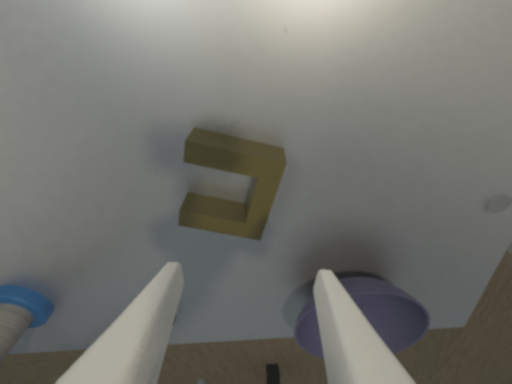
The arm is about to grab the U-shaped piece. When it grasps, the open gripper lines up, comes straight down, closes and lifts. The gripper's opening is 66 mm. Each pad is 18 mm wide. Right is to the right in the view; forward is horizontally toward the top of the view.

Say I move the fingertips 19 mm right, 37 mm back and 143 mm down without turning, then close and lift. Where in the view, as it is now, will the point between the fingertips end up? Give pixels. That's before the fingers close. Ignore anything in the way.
(273, 185)

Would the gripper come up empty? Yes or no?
No

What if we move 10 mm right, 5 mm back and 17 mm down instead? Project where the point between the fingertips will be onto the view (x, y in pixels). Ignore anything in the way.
(267, 256)

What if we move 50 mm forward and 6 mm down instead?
(248, 184)
